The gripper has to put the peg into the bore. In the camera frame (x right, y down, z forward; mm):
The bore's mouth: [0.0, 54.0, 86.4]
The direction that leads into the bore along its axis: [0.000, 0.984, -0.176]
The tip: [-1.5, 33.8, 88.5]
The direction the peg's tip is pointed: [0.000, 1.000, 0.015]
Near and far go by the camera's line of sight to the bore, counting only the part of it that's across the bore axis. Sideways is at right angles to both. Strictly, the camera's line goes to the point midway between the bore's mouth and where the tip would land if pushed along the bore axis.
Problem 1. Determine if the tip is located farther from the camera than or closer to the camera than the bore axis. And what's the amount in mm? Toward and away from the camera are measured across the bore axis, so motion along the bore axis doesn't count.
Closer, 1 mm
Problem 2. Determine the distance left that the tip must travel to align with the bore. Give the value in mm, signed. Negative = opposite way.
-2
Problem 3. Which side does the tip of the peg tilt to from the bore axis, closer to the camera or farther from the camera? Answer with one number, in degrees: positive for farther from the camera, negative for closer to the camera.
+11
